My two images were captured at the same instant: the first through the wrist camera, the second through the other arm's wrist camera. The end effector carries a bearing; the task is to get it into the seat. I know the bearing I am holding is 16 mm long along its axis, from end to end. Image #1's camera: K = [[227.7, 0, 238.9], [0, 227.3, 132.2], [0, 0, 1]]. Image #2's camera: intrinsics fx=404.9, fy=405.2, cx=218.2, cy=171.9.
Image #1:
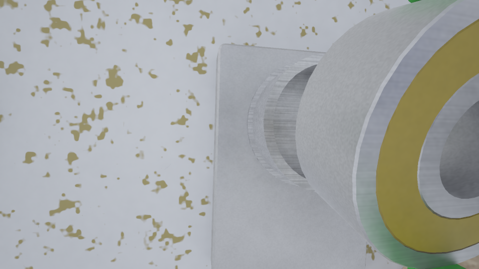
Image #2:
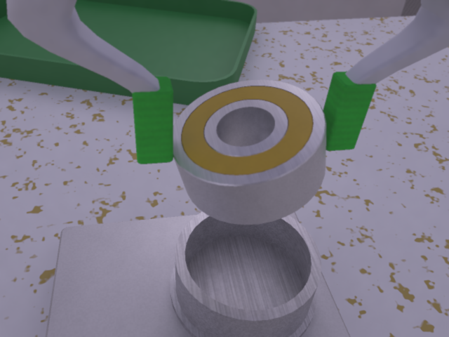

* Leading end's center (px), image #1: [390, 121]
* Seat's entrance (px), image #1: [331, 123]
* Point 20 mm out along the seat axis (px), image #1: [372, 122]
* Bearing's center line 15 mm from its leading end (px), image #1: [475, 144]
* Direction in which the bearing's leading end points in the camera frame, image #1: [-0.22, -0.28, 0.94]
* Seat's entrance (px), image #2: [248, 253]
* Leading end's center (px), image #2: [252, 166]
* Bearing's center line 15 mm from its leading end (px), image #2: [246, 129]
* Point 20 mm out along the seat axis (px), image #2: [254, 212]
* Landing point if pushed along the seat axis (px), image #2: [242, 238]
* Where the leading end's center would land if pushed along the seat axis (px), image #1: [313, 123]
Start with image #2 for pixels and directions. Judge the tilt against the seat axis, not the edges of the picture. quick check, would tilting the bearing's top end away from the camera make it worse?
no
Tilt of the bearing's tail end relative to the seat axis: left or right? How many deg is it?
Left, 12.3°
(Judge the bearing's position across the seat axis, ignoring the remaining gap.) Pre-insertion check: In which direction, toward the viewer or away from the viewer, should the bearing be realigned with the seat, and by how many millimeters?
Toward the viewer, 6.3 mm
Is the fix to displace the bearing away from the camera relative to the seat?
No
